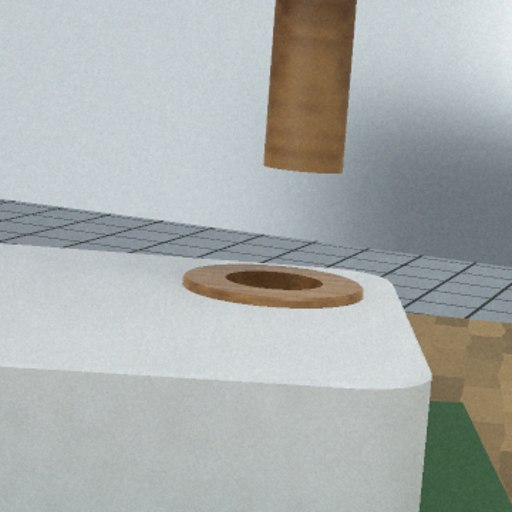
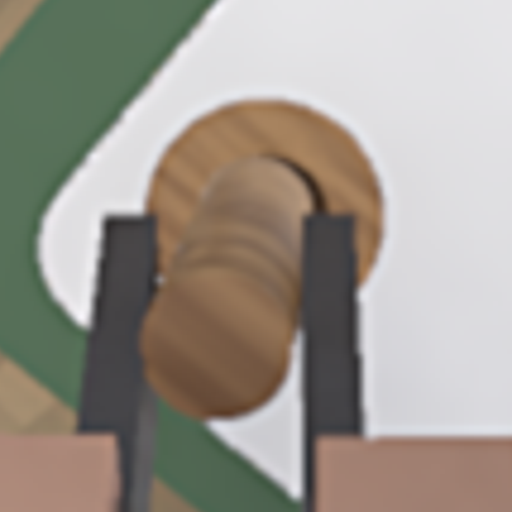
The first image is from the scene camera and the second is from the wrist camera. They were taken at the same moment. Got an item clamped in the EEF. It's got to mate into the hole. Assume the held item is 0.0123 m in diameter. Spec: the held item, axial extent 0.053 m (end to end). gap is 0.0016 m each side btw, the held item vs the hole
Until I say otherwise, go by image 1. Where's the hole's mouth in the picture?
[274, 280]

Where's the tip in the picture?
[303, 168]

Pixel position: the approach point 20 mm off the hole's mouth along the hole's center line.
[283, 154]

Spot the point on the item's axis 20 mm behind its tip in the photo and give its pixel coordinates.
[313, 37]

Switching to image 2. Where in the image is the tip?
[254, 212]

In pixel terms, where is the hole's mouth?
[264, 219]

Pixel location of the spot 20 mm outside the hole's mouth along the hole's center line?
[259, 255]

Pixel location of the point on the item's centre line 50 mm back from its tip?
[219, 339]

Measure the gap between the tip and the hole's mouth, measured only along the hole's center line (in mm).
18 mm

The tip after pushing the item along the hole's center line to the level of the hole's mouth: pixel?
[260, 183]

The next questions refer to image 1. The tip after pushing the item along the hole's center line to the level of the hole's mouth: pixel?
[294, 285]

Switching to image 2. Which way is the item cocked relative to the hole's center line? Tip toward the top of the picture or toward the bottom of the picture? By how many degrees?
up, 1°

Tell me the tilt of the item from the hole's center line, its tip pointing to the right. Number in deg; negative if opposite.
1

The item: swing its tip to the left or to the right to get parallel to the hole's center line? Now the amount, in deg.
left, 1°

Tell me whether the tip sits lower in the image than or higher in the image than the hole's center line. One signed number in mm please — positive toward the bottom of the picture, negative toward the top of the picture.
-4

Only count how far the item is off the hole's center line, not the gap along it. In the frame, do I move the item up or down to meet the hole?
down

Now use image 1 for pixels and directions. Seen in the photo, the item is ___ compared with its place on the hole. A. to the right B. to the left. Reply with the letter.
A

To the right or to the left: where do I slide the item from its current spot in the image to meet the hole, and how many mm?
To the left, 3 mm
